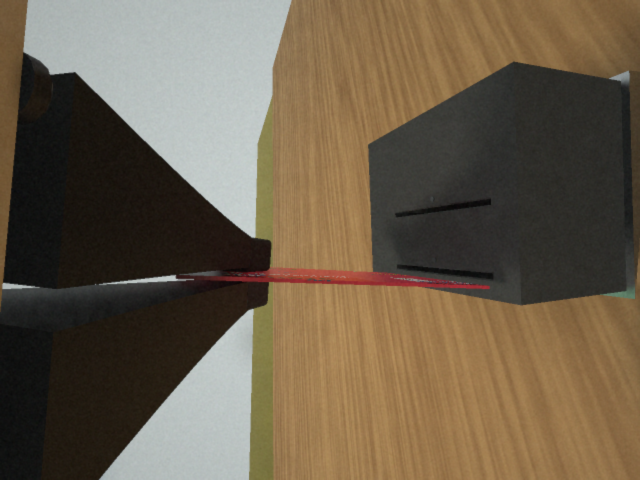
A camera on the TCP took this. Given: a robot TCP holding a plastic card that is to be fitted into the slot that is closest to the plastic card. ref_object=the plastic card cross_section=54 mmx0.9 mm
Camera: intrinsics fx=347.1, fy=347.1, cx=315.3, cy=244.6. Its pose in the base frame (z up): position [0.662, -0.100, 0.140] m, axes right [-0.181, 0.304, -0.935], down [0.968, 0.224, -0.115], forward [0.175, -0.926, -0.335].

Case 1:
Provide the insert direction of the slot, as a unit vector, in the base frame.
[-0.15, -0.04, -0.99]
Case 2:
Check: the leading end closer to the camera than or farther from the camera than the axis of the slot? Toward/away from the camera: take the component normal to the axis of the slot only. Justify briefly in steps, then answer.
Leading end at [428, 279], slot at [435, 270]
Gap along the axis ≈ 8.6 mm
Pushed straight in, it lands at [447, 277]
Its miss has a component of 11.3 px closer to the camera
Scale that way ≈ 1.74 px/mm
Offset = 11.3 / 1.74 = 6.5 mm
Answer: Closer
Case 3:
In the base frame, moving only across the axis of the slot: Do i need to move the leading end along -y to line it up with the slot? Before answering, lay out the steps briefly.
Move down in the image ≈ -3.0 mm, along [0.92, 0.35, -0.16]
Move farther from the camera ≈ 6.5 mm, along [0.35, -0.94, -0.02]
y: -3.0 × 0.35 + 6.5 × -0.94 = -7.2 mm
Answer: Yes
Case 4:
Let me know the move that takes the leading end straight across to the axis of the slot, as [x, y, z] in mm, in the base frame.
[-0.5, -7.1, 0.3]
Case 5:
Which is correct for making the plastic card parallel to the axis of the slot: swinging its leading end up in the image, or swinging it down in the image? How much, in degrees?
6 degrees up
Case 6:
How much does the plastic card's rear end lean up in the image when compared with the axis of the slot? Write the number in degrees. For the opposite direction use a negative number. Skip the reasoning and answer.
6
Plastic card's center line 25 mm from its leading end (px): [369, 276]
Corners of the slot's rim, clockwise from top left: [396, 264], [491, 273], [491, 279], [396, 268]
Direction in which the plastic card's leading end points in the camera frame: [0.93, 0.07, 0.37]
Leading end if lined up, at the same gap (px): [416, 272]
